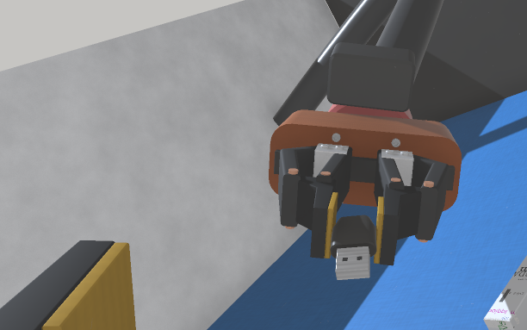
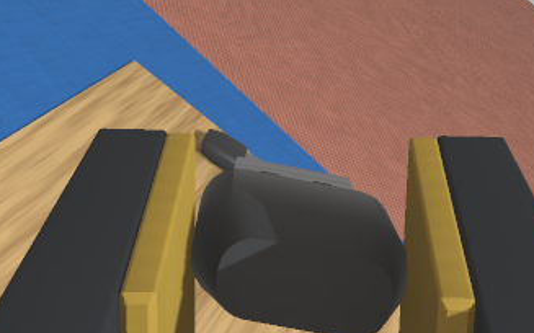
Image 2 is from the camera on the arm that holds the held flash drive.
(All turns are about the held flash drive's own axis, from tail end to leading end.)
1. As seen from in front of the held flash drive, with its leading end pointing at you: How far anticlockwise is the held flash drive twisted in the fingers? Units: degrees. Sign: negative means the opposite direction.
10

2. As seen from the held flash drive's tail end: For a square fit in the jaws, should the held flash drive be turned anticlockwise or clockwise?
anticlockwise
